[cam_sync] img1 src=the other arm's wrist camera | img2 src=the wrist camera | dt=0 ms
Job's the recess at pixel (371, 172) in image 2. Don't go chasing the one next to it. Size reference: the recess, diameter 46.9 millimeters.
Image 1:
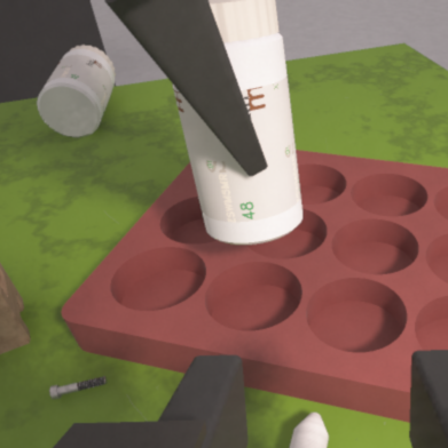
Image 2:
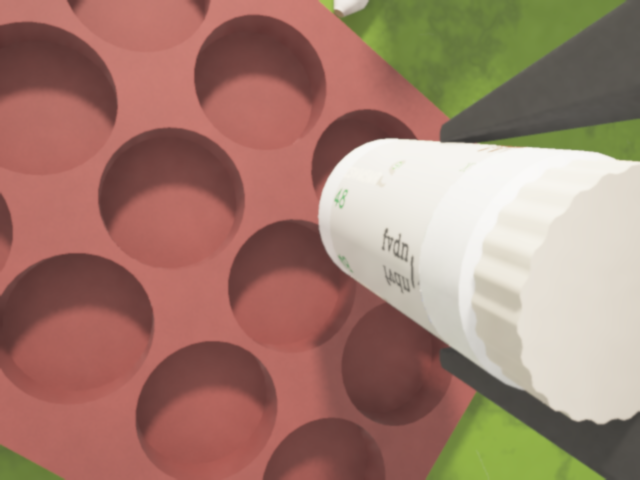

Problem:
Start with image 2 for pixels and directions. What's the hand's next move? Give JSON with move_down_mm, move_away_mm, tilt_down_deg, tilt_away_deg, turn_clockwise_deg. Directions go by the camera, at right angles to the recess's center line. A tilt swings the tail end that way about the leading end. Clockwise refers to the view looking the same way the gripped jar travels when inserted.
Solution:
{"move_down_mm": -14.1, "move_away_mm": 11.8, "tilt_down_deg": -12, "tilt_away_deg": 3, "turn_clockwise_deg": 0}
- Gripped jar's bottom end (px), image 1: (255, 223)
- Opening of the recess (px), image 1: (253, 293)
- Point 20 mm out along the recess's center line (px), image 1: (249, 263)
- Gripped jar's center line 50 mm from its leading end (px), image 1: (236, 115)
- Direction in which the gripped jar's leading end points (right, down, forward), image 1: [0.08, 0.84, 0.53]
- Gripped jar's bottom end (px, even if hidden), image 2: (385, 212)
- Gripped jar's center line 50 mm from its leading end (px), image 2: (477, 244)
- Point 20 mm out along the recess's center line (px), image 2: (396, 165)
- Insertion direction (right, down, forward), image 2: [-0.32, 0.01, 0.95]
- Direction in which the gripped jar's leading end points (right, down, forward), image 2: [-0.31, -0.19, 0.93]
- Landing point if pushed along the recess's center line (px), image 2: (350, 216)
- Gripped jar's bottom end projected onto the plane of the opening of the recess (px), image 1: (261, 268)
